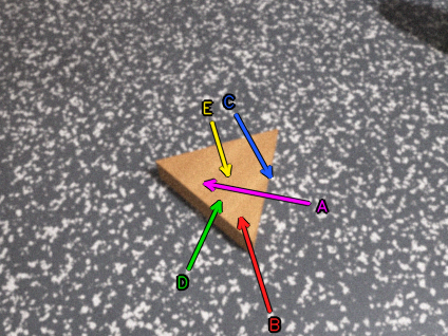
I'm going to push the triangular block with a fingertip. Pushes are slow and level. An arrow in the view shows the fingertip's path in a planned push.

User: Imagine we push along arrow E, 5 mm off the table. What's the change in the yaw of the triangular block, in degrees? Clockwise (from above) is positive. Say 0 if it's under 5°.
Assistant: 0

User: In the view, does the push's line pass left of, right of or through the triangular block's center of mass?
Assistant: Through it

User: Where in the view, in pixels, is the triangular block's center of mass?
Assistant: (229, 182)

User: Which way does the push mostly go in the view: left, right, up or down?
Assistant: down

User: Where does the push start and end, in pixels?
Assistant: From (212, 122) to (227, 174)
